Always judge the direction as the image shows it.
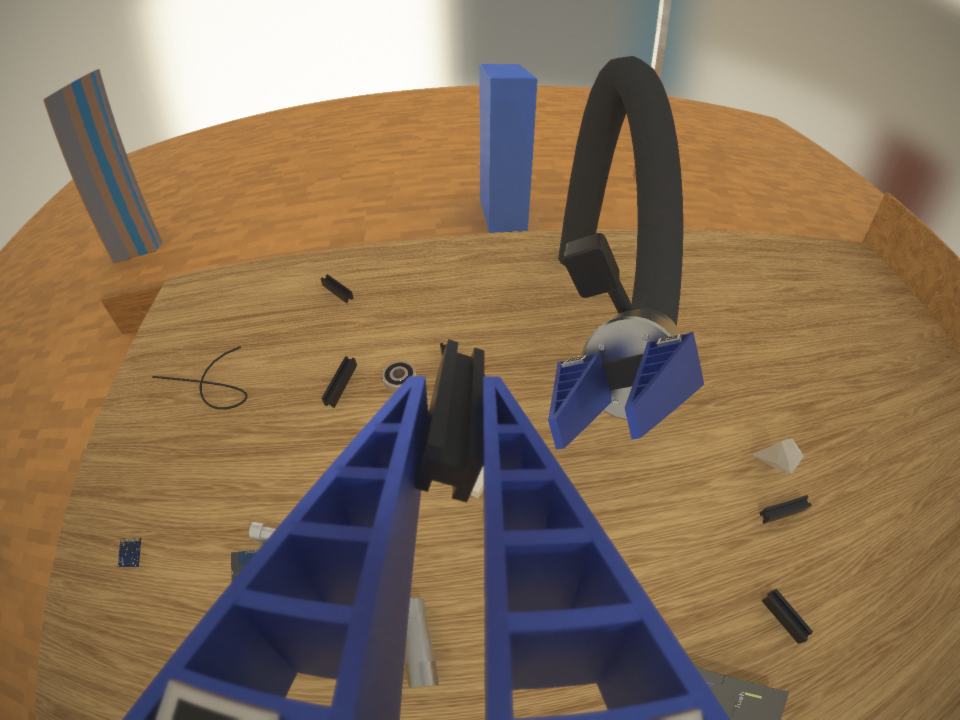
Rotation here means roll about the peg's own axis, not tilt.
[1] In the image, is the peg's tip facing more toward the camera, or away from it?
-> Away

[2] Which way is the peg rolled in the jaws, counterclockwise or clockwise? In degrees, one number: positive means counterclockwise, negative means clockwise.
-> -19

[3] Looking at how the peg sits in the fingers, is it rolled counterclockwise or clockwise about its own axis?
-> Clockwise
